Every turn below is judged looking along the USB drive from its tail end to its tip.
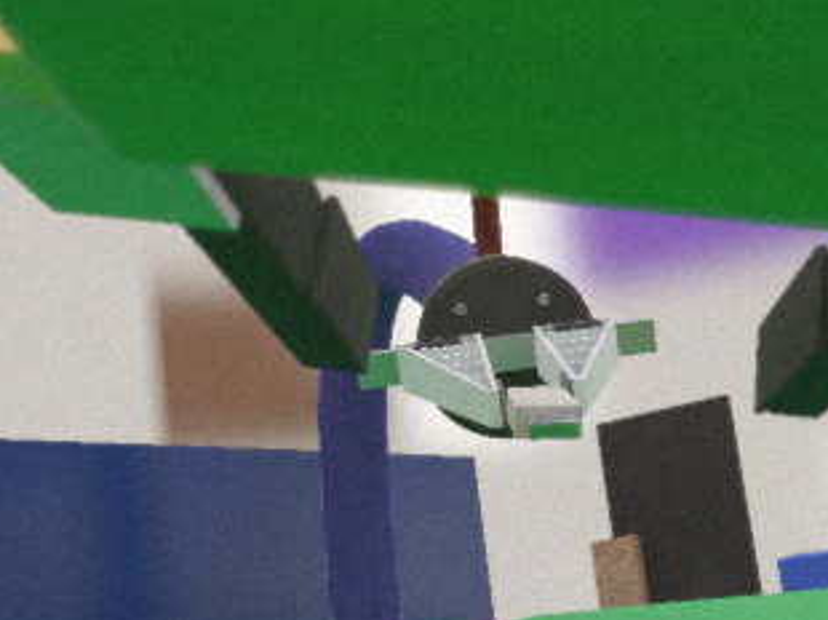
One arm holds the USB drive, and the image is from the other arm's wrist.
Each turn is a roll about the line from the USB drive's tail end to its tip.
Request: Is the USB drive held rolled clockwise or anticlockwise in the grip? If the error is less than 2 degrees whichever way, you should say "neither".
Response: anticlockwise
